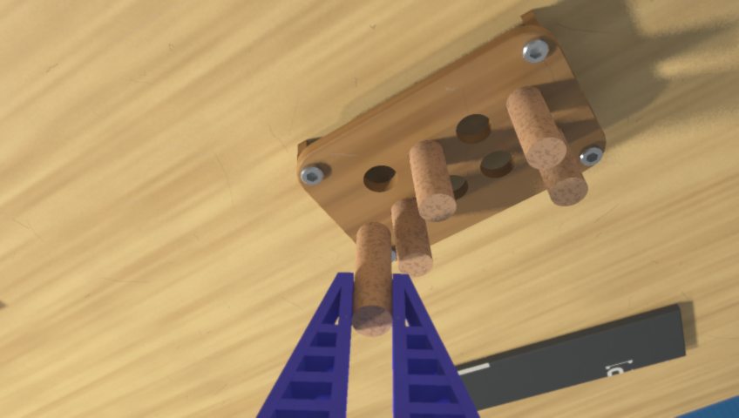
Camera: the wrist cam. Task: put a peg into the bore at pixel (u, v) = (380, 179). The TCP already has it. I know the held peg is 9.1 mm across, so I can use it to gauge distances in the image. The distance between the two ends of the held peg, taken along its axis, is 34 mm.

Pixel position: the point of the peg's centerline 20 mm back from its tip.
(373, 282)
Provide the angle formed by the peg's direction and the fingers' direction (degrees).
0
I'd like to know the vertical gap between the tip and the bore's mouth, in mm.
13.0
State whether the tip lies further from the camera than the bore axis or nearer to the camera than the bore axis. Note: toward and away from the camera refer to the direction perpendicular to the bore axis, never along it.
further
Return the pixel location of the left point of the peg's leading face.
(357, 237)
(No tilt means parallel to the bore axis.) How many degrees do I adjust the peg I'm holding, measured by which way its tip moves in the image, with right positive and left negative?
-4°
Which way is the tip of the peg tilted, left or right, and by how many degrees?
Right, 4 degrees
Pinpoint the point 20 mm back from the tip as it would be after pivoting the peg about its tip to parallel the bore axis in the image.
(380, 293)
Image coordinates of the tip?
(374, 236)
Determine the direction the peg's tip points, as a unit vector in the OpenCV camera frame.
[0.02, -0.51, 0.86]
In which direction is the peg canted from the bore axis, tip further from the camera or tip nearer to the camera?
further
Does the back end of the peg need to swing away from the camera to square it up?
Yes
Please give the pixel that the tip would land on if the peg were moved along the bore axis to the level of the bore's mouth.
(370, 204)
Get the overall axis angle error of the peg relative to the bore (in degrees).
12
